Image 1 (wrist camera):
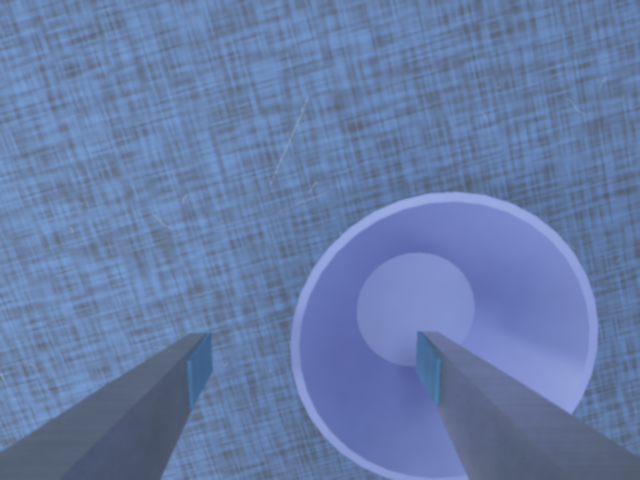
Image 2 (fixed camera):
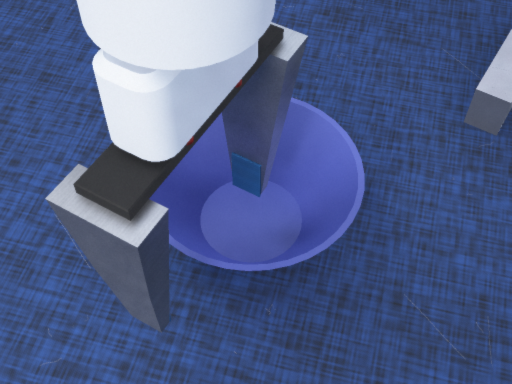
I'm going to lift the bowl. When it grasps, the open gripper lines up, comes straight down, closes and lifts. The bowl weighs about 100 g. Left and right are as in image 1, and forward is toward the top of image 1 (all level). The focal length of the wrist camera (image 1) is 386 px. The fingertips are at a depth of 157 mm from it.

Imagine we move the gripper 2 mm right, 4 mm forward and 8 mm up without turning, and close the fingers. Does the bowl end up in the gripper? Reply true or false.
false

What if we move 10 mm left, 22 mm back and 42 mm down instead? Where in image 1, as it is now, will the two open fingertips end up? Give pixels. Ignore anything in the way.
(215, 356) and (374, 356)

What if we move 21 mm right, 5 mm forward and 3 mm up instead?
(264, 341) and (471, 340)

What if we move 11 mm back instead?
(213, 378) and (415, 376)
